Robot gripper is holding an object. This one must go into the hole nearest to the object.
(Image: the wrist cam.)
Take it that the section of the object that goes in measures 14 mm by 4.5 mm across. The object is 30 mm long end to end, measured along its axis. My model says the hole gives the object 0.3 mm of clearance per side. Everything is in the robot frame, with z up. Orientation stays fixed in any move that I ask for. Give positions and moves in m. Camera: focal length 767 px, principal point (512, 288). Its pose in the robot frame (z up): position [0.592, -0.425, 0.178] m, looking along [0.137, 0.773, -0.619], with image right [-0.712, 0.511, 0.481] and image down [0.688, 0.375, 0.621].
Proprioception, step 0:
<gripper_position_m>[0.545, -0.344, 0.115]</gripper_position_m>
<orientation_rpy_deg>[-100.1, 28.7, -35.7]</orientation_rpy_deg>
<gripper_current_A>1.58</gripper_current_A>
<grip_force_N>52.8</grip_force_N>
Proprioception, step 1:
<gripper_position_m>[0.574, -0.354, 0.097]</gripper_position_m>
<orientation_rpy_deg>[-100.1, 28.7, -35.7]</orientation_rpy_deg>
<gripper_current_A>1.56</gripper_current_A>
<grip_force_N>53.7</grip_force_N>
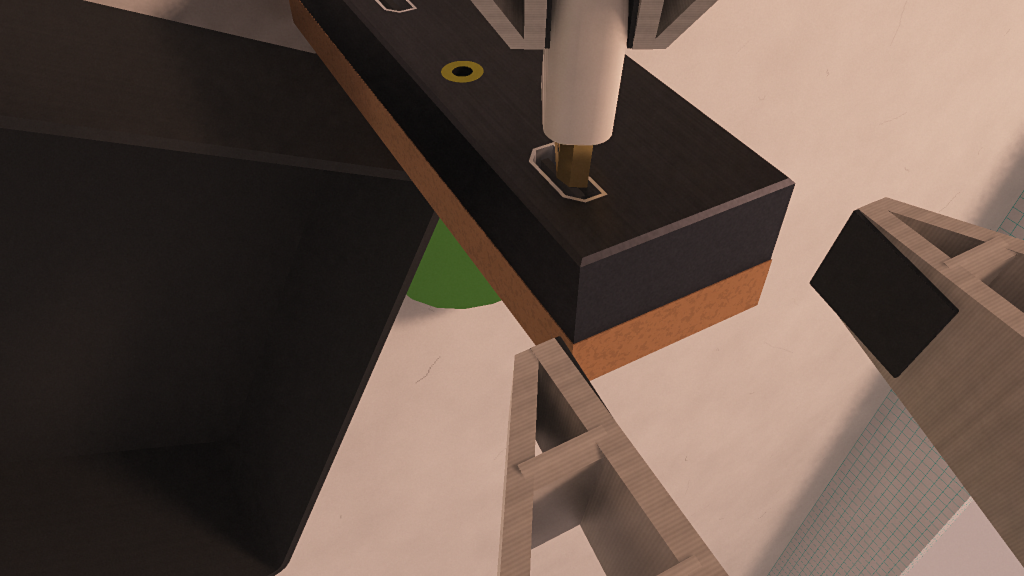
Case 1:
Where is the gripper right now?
[0.574, -0.354, 0.097]
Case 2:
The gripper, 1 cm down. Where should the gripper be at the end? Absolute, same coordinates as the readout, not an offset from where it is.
[0.574, -0.354, 0.087]
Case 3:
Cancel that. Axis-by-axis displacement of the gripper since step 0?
[0.029, -0.010, -0.018]
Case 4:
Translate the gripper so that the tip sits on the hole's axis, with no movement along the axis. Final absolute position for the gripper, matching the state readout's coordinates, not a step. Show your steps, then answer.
Now at [0.574, -0.354, 0.097]
Move by [0.001, -0.001, 0.000]
x: 0.574 + 0.001 = 0.575
y: -0.354 - 0.001 = -0.355
z: 0.097 + 0.000 = 0.097
So: [0.575, -0.355, 0.097]
